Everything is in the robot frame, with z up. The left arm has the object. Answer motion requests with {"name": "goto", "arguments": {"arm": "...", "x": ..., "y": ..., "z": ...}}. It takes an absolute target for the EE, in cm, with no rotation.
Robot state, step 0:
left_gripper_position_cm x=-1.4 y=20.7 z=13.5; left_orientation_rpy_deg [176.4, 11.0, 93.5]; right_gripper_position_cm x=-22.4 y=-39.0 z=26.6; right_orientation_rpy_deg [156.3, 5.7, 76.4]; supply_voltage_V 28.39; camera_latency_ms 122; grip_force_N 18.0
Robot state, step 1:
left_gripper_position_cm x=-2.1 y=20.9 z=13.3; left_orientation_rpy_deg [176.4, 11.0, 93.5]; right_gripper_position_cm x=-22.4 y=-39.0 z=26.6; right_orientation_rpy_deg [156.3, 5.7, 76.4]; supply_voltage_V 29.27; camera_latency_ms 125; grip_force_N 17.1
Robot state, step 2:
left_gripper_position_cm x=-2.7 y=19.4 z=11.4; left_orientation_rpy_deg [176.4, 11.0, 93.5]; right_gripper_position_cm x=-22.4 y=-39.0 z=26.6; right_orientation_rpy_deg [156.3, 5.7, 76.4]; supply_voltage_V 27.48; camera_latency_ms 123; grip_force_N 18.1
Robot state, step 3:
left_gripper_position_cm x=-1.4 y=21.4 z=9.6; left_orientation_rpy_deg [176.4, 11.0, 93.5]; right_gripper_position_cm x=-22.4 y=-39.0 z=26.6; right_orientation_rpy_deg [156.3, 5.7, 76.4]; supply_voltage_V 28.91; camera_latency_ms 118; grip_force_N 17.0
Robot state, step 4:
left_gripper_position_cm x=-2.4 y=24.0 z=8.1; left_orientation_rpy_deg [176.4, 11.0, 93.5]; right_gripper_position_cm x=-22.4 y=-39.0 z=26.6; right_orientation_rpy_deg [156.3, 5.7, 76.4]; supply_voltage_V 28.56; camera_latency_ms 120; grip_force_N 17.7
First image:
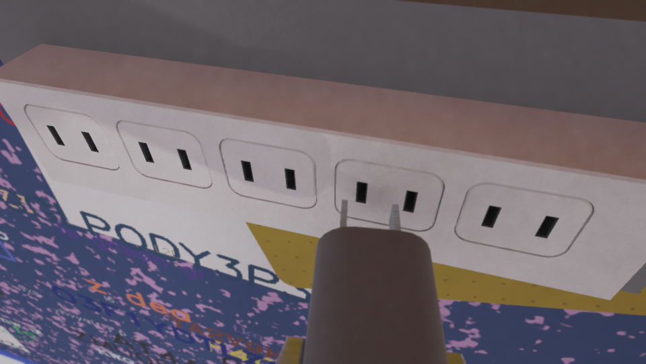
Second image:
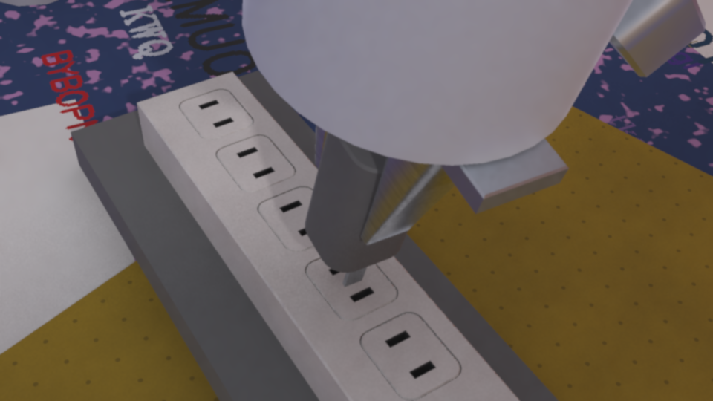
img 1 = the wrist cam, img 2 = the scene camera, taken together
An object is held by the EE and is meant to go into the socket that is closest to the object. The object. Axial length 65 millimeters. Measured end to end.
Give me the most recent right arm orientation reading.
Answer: [156.3, 5.7, 76.4]

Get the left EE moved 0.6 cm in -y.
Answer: {"name": "goto", "arguments": {"arm": "left", "x": -2.4, "y": 23.4, "z": 8.1}}

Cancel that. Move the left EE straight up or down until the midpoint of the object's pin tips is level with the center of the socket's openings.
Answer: {"name": "goto", "arguments": {"arm": "left", "x": -2.4, "y": 24.0, "z": 7.7}}

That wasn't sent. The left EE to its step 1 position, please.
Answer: {"name": "goto", "arguments": {"arm": "left", "x": -2.1, "y": 20.9, "z": 13.3}}
